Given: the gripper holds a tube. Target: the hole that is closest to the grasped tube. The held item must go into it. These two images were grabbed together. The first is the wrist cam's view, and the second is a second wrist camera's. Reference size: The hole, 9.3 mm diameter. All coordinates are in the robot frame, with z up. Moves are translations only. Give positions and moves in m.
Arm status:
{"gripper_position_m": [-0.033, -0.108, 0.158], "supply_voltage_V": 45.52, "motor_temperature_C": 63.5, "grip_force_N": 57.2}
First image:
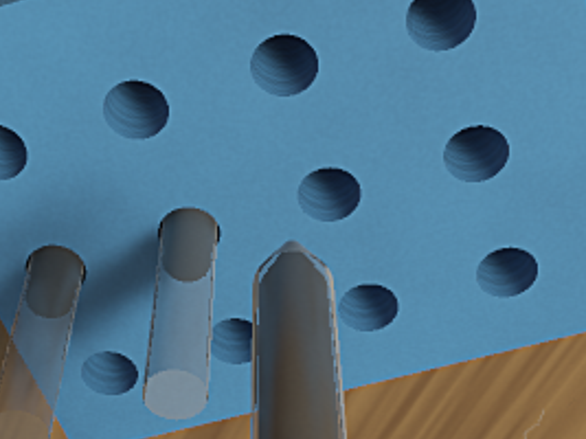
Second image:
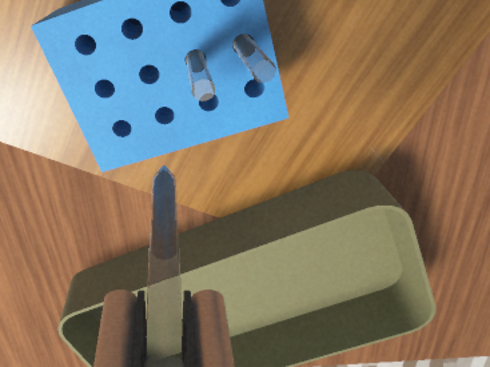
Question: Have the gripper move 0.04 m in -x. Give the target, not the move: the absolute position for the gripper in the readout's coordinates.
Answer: [-0.073, -0.108, 0.158]

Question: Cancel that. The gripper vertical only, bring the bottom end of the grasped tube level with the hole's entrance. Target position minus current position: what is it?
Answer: [0.000, 0.000, -0.044]
